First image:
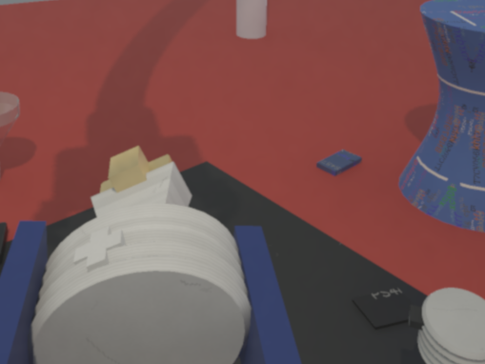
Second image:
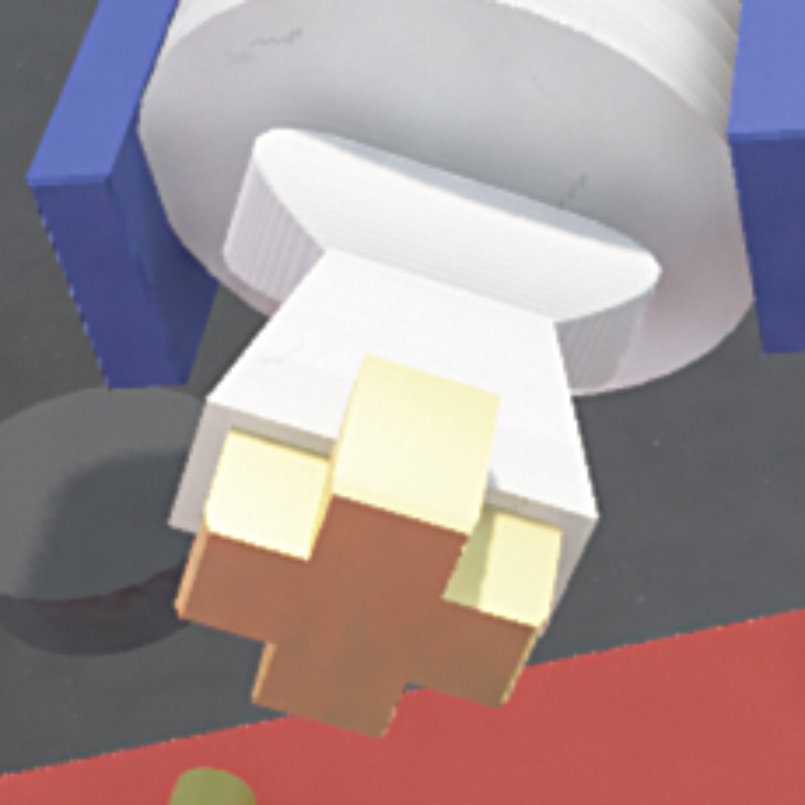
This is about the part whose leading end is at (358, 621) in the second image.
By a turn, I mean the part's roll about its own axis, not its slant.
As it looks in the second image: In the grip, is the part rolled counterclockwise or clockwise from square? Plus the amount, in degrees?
clockwise, 28°

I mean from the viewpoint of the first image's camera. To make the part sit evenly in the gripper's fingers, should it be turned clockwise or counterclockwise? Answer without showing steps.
clockwise

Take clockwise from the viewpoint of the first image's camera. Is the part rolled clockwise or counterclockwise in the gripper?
counterclockwise
